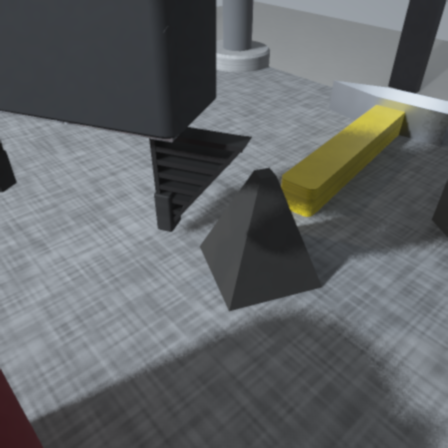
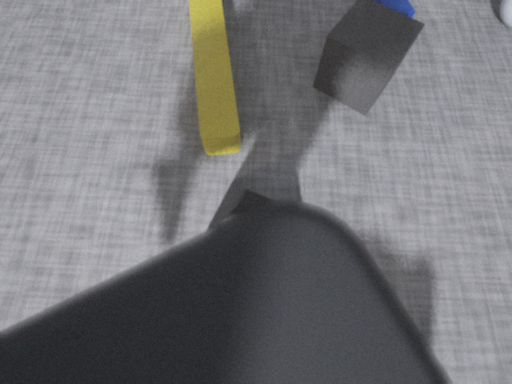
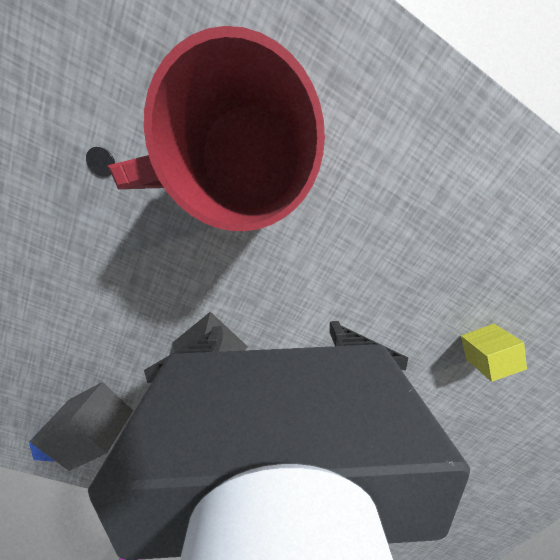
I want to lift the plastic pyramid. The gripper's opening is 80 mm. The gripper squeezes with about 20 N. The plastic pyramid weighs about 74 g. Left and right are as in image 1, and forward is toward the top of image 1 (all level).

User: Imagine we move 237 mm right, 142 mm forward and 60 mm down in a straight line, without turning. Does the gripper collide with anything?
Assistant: Yes.
